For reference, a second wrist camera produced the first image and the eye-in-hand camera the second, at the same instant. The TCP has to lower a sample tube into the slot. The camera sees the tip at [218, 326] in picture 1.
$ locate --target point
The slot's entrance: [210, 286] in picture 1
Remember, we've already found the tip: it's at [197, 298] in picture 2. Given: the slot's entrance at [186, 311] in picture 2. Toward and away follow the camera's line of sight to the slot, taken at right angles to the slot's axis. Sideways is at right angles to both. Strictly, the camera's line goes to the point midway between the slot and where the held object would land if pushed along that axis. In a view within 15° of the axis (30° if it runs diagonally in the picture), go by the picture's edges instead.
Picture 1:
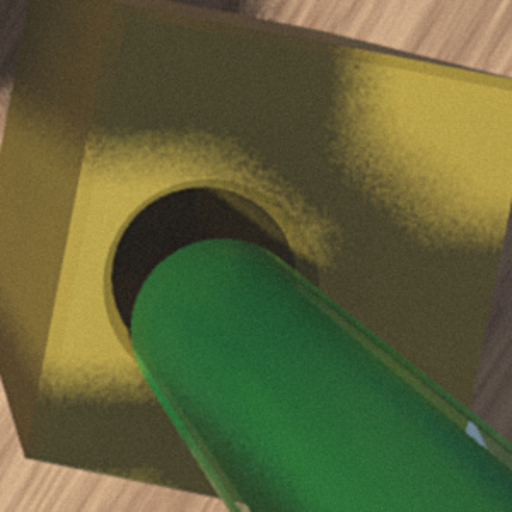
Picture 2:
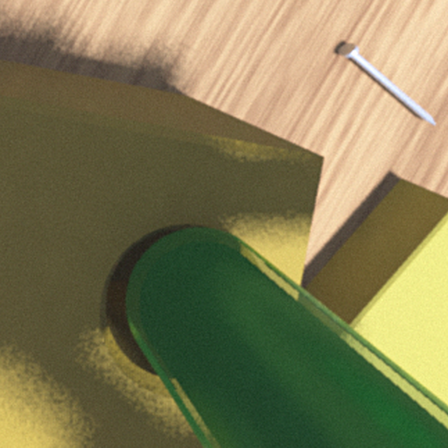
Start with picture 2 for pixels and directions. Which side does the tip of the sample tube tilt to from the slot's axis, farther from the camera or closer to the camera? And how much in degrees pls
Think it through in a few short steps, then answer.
If it were straight, the sample tube would be seen about 42° from end-on
It's seen about 41° from end-on
Its back end leans 42 - 41 = 1° closer to the camera, so its tip points farther from the camera
Final answer: farther, 1 degree
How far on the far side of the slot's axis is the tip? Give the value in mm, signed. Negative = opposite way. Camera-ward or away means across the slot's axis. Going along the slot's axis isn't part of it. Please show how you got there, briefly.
Picture 2: tip at [197, 298], slot at [186, 311]
Picture 1: tip at [218, 326], slot at [210, 286]
Let g be the gap along the axis, d the offset away from picture 2's camera, and s the offset to the right in picture 2
s ≈ 2.9 mm
In picture 2 it looks -0.3 mm out along the axis: 0.67 g + 0.74 d - 0.01 s = -0.3
In picture 1 it looks 3.8 mm out along the axis: 0.62 g - 0.78 d - 0.03 s = 3.8
Solving: g = 2.7 mm, d = -2.8 mm
Final answer: -2.8
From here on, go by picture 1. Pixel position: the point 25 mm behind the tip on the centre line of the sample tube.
[364, 488]
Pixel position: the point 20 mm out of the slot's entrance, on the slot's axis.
[309, 390]
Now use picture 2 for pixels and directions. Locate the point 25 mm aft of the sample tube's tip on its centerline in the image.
[315, 431]
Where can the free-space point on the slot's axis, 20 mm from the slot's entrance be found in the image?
[270, 410]
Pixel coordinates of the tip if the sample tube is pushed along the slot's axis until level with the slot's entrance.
[188, 288]
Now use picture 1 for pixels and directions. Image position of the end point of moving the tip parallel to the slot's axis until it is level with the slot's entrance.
[208, 314]
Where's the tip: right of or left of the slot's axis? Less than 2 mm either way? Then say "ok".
left
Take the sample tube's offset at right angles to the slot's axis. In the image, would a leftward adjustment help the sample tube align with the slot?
No
